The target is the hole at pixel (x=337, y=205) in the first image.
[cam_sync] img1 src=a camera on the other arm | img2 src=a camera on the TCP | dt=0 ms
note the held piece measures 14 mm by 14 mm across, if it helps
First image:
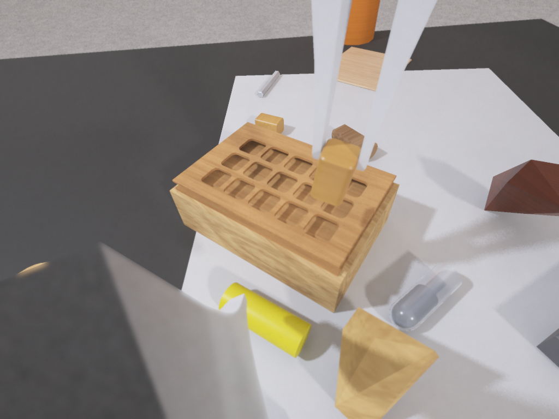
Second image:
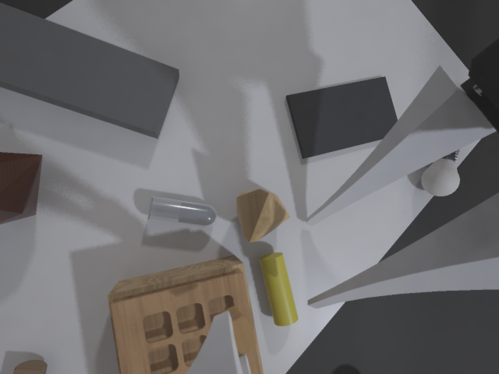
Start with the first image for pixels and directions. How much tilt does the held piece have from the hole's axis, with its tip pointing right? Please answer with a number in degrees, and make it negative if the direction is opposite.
-8

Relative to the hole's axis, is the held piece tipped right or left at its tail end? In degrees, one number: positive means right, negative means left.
8

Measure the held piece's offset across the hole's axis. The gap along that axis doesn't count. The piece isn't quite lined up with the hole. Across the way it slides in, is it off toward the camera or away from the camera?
toward

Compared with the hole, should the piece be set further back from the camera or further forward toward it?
Further back

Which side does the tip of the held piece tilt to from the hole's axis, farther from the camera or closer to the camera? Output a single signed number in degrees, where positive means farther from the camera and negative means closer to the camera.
3

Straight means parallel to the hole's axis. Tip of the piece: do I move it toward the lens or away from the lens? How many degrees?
Toward the lens, 3°

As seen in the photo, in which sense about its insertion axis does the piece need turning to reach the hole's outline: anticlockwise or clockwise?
clockwise

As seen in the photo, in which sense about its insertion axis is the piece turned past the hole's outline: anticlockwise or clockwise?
anticlockwise
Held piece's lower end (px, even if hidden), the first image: (328,191)
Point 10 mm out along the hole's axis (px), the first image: (339,192)
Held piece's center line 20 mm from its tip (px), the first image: (339,157)
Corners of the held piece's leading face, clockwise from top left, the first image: (319,177), (346,186), (338,207), (310,196)
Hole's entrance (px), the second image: (190,318)
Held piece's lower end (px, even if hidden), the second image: (229,324)
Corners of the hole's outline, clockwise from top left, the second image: (175,308), (201,301), (206,328), (179,335)
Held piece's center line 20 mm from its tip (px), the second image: (235,336)
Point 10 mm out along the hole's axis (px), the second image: (191,325)
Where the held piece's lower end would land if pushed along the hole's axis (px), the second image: (221,306)
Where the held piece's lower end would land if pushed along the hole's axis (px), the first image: (324,229)
